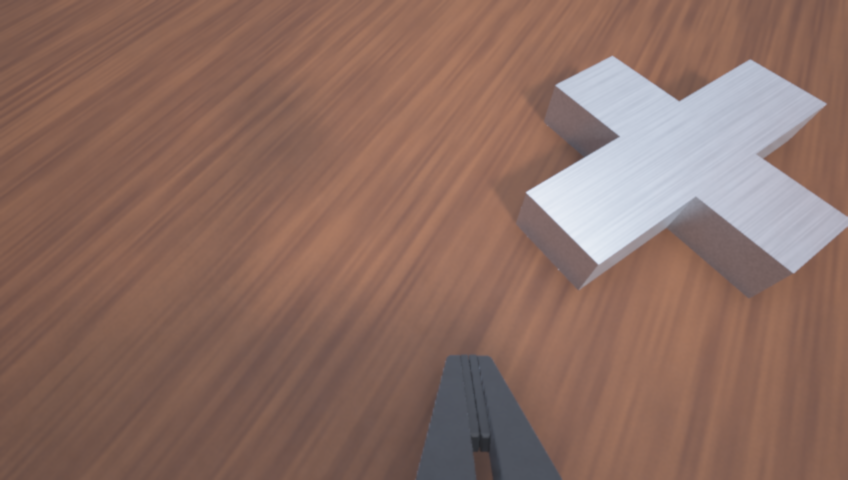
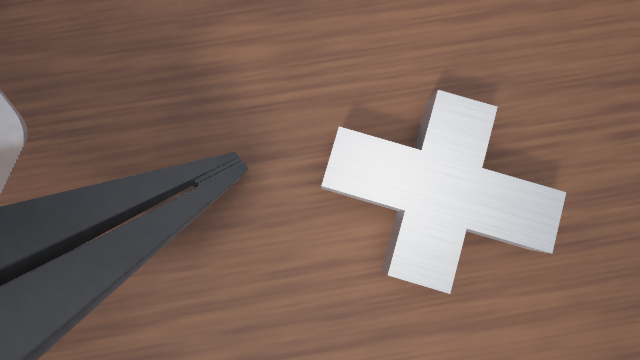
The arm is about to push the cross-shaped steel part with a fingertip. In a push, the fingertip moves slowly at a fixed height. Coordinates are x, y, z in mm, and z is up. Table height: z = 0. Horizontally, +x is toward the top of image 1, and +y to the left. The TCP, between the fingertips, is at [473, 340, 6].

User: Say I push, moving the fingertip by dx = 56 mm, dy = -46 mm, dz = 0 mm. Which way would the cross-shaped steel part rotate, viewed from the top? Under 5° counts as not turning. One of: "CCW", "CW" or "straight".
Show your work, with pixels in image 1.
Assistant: The push goes from [468, 361] to [597, 187].
In image 1, it goes mostly up.
The center of mass is at [672, 163]. Projected to the push's height, it's at [669, 168].
The push's line passes left of the center of mass.
Pushing up, left of the center of mass, turns it clockwise.
Answer: CW
